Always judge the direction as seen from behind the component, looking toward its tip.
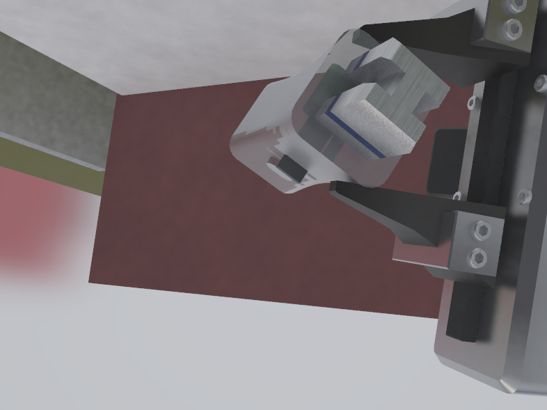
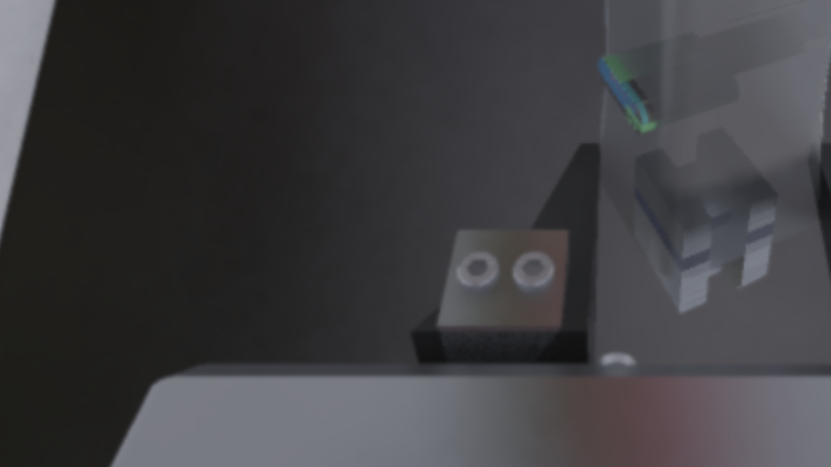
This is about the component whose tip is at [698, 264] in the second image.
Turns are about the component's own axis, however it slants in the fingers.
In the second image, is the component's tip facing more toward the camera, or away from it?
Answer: away

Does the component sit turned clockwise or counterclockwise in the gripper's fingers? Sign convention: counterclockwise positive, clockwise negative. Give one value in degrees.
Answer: +25
